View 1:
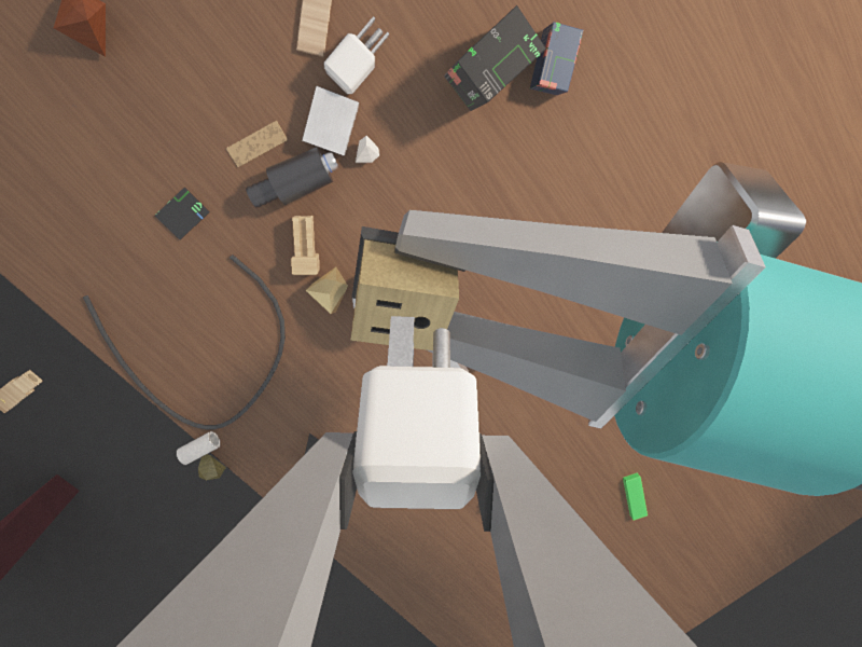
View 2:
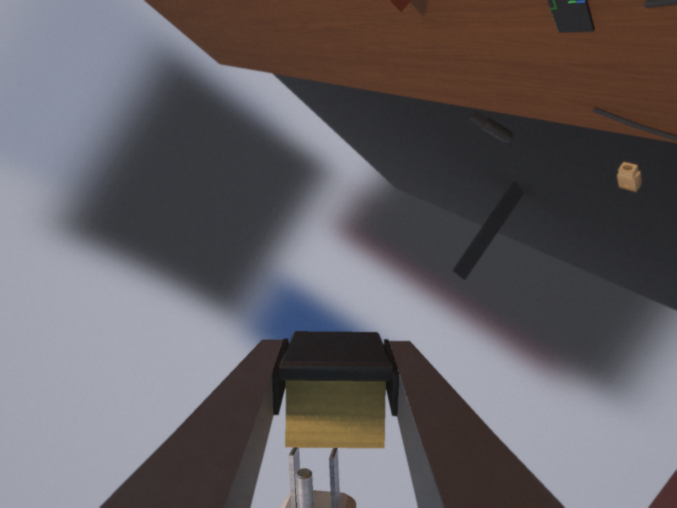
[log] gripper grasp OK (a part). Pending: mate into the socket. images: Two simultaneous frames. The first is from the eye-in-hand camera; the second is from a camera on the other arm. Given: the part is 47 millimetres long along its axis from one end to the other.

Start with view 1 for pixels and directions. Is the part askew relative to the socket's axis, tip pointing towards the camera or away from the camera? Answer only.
towards

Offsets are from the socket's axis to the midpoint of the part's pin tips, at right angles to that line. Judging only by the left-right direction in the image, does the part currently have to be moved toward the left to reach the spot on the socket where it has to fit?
Yes

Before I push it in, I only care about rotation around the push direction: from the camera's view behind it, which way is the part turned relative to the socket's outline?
Counterclockwise

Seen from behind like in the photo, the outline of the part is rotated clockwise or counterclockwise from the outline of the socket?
counterclockwise

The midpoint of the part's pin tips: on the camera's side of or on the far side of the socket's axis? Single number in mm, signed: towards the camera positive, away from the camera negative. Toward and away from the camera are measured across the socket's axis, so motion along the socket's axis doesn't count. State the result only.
+6.8

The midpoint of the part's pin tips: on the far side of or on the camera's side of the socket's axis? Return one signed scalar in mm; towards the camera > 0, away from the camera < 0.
+6.8
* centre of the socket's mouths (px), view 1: (402, 320)
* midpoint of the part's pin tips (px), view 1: (420, 331)
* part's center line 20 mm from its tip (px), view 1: (419, 393)
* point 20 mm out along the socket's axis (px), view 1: (400, 374)
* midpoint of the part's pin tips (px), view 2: (309, 459)
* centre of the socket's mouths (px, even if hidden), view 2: (335, 421)
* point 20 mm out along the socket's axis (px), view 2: (334, 483)
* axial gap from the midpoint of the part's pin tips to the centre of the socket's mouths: 9.7 mm
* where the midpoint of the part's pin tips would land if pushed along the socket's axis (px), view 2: (309, 428)
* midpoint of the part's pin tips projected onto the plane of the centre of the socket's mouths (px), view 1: (421, 306)
